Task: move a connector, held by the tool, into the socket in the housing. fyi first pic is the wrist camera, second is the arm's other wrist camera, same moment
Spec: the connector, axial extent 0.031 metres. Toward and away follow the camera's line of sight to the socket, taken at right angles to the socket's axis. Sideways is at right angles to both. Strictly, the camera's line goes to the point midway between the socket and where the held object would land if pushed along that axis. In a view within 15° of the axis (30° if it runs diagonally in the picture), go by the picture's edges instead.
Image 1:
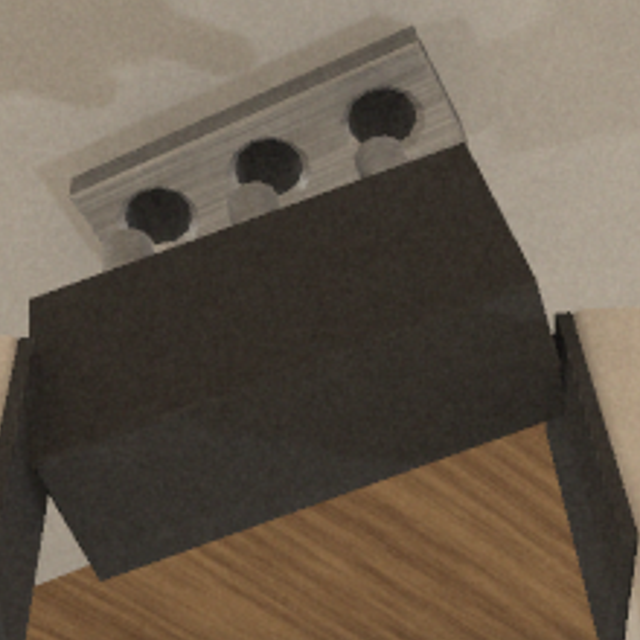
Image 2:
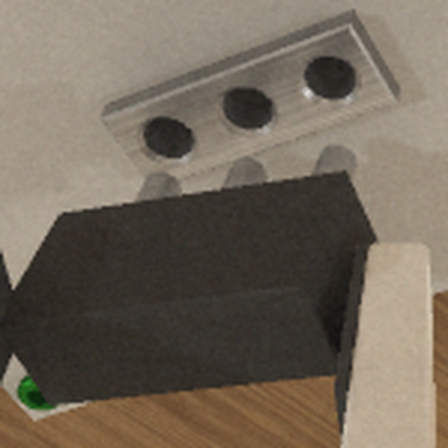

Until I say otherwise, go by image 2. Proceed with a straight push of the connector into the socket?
Not yet. Swing the connector's tail end 5° right and 3° towards the camera, pivoting on its leading end. Turn it 8° counterclockwise, as seen from its tail end. Shift the connector 2.5 mm left and 1.9 mm towards the camera. Then push it straight in.
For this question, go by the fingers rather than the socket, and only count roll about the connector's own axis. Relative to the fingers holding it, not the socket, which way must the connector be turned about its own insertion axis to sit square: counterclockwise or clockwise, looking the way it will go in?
Clockwise
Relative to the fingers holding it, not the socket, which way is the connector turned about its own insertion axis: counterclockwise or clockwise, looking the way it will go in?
Counterclockwise
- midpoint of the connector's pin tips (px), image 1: [253, 204]
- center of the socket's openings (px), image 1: [269, 172]
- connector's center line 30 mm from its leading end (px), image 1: [308, 429]
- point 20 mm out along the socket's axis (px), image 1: [278, 301]
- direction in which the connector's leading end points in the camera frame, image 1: [-0.17, -0.50, 0.85]
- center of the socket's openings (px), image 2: [246, 112]
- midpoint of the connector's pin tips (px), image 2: [249, 173]
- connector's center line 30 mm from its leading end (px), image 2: [171, 344]
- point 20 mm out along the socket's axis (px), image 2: [215, 210]
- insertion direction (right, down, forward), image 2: [0.03, -0.64, 0.77]
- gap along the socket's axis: 9.3 mm
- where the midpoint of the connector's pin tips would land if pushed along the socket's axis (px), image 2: [262, 129]
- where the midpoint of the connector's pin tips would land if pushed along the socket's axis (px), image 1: [250, 149]
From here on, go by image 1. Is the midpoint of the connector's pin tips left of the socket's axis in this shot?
yes
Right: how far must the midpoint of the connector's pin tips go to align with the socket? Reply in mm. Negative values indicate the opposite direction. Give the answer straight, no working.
1.6
